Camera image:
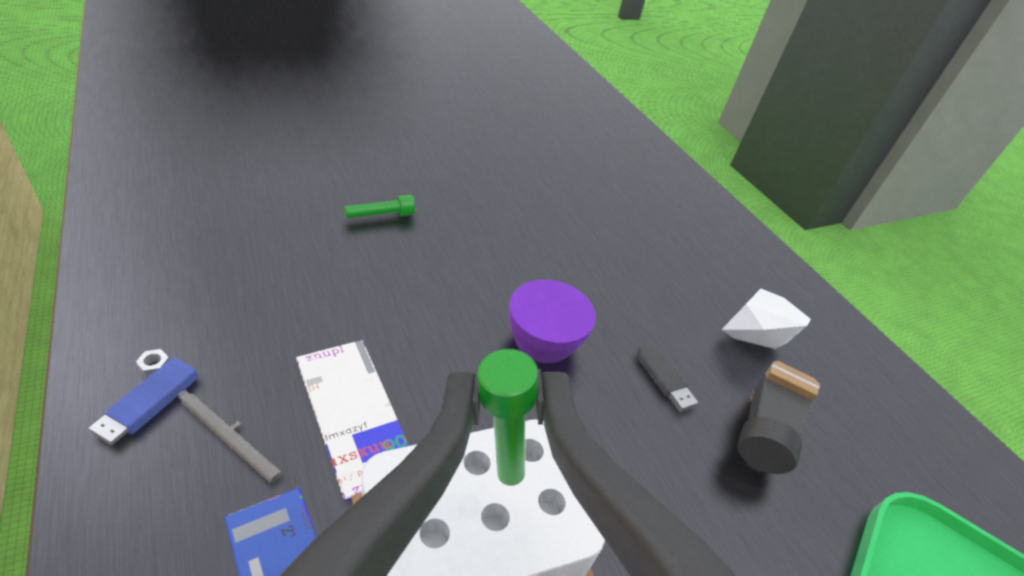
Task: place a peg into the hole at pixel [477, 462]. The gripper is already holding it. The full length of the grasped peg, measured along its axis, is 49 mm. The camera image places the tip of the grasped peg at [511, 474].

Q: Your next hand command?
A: Tilt the peg's top 10° right and 2° farther from the camera, pivoting on its tip. Shift the peg 11 mm left and 11 mm farther from the camera. Then guide it straight in.
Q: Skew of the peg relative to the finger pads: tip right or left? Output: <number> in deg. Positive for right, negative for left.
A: 1
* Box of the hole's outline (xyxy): [463, 450, 490, 475]
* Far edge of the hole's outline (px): [480, 451]
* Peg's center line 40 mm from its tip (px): [508, 394]
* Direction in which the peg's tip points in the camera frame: [0.02, 0.72, 0.70]
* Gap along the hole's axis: 18 mm
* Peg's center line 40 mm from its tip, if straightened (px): [535, 394]
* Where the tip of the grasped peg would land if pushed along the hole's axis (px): [502, 502]
